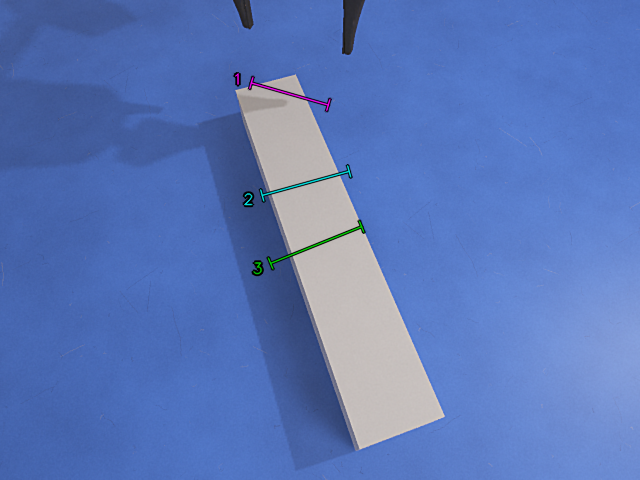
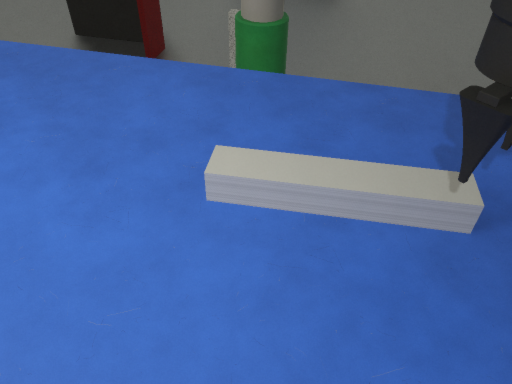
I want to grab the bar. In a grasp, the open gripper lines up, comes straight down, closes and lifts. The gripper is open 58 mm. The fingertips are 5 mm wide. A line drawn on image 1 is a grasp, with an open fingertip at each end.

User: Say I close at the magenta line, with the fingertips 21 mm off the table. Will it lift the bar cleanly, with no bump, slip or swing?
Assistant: No

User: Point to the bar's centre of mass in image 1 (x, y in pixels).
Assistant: (321, 236)
